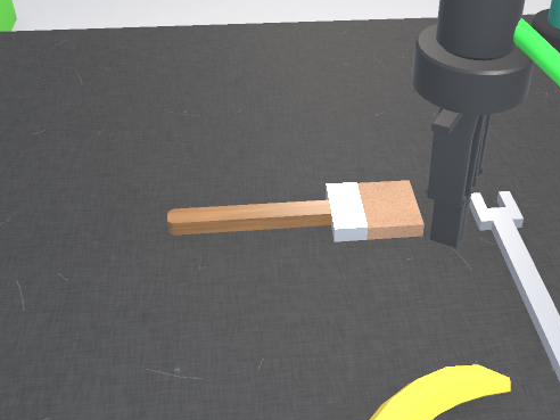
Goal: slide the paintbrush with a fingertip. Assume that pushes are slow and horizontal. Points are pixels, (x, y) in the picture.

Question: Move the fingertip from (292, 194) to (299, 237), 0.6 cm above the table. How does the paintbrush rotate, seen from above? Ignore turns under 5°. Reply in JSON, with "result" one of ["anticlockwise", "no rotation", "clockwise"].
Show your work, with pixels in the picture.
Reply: In the picture, it goes mostly down.
The center of mass is at (327, 212).
The push's line passes left of the center of mass.
Pushing down, left of the center of mass, turns it counterclockwise.
Answer: {"result": "anticlockwise"}
